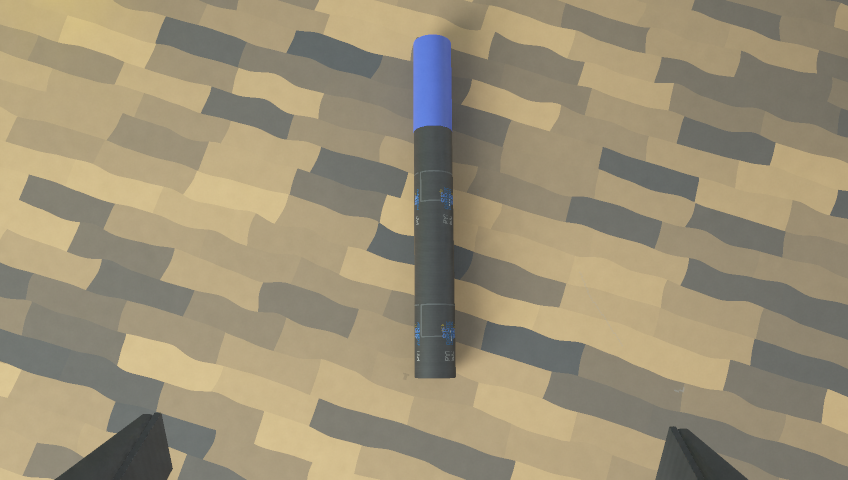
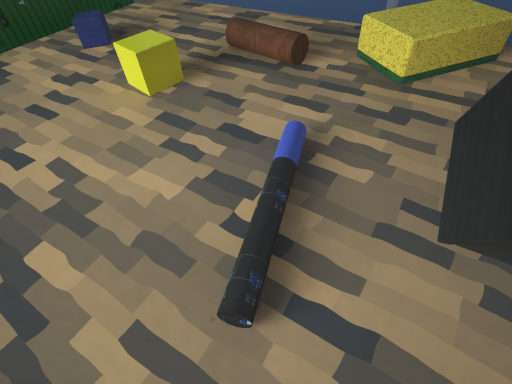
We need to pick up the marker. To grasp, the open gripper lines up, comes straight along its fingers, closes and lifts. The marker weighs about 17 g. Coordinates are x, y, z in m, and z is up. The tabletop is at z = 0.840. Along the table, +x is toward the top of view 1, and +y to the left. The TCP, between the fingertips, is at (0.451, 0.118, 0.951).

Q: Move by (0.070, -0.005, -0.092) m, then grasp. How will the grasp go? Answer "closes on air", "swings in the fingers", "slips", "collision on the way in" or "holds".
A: slips
